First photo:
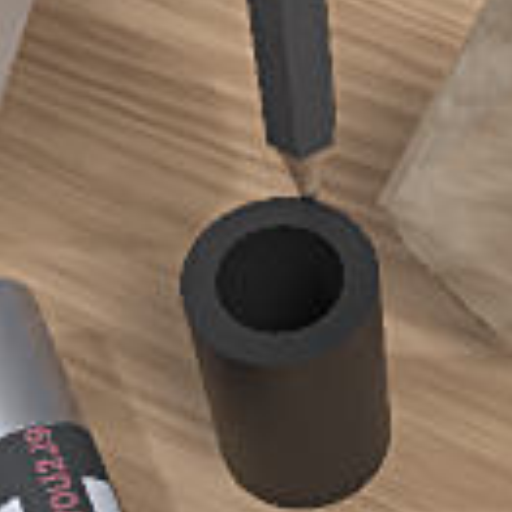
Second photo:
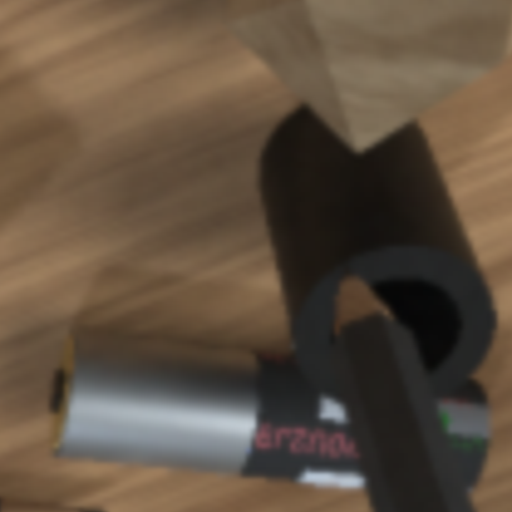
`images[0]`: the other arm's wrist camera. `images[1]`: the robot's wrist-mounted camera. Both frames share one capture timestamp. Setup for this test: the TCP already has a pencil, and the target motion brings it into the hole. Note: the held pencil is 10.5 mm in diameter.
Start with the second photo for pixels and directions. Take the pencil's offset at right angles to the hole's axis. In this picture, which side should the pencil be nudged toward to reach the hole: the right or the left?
It should be nudged toward the right.
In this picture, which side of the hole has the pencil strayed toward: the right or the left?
It has strayed toward the left.
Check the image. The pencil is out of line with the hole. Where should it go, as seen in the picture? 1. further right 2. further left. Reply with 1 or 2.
1
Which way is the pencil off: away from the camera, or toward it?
toward
